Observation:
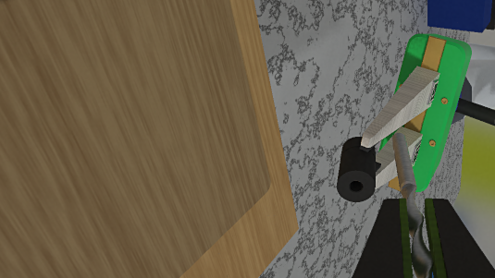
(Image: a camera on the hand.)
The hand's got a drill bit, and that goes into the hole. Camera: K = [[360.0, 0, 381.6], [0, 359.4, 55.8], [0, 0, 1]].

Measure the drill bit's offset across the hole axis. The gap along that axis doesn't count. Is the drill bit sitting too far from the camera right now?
No
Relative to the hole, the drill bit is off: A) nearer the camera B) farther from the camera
A
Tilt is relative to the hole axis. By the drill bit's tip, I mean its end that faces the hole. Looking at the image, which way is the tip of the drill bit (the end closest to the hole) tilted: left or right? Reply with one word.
left
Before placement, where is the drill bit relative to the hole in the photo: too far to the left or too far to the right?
It's too far to the right.
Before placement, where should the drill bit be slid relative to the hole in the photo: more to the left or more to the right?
It should be slid more to the left.
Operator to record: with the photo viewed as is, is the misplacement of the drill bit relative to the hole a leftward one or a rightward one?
Rightward
